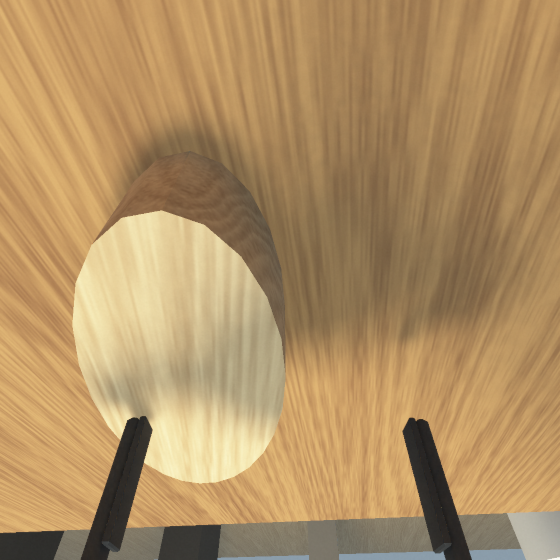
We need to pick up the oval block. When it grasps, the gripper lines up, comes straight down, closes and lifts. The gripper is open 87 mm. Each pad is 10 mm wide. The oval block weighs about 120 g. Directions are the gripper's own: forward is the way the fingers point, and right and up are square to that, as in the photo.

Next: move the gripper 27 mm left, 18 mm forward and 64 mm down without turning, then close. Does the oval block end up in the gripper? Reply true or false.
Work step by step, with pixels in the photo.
Open fingertips: [135, 448] and [309, 448]
Their height above the table: 13 mm
Way in: clear.
The fingers overlap it by 16 mm from their tips.
They only catch its edge, so the first finger pushes it aside.
Answer: false
